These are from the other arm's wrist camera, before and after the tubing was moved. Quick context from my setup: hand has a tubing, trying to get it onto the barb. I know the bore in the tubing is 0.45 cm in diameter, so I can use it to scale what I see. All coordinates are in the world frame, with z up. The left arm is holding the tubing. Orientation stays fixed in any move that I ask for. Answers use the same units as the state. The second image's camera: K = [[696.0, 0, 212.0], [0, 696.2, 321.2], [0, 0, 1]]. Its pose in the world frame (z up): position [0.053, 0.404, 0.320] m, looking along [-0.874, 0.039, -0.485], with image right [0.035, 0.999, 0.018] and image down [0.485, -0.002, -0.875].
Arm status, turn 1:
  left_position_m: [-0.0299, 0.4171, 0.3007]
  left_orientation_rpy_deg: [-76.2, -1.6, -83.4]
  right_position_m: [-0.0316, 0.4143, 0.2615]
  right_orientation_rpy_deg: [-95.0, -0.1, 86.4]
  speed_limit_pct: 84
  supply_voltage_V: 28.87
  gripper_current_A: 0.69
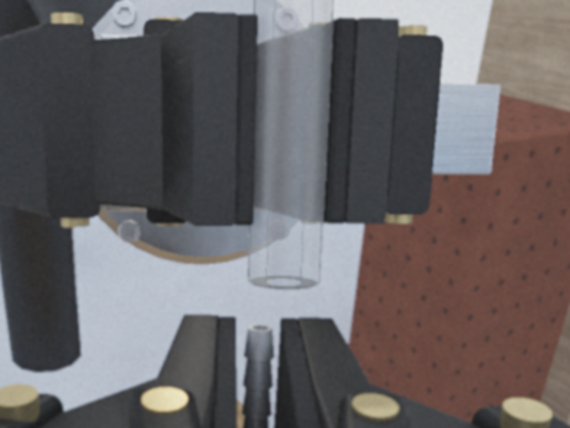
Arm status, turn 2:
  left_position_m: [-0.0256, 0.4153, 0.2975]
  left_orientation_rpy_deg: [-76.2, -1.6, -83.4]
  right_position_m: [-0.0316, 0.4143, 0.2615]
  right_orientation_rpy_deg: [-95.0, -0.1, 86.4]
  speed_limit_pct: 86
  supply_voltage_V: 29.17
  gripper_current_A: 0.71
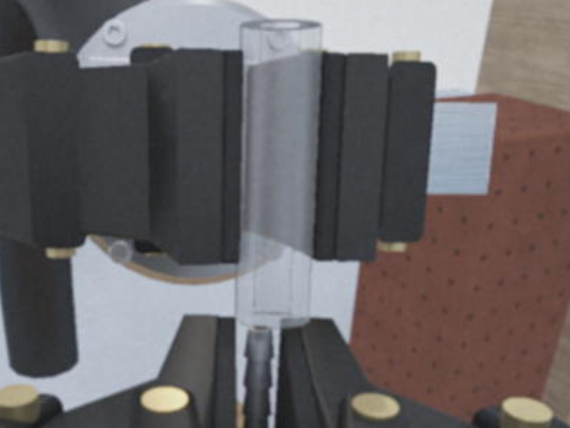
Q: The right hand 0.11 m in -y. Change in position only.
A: [0.0000, -0.1100, 0.0000]
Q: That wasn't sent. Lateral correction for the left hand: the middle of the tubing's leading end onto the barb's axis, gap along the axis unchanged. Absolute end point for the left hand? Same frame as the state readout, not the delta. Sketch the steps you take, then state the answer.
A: Now at [-0.0256, 0.4153, 0.2975]
Move by [-0.0033, -0.0010, -0.0007]
x: -0.0256 - 0.0033 = -0.0289
y: 0.4153 - 0.0010 = 0.4143
z: 0.2975 - 0.0007 = 0.2968
Answer: [-0.0289, 0.4143, 0.2968]
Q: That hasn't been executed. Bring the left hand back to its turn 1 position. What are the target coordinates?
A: [-0.0299, 0.4171, 0.3007]
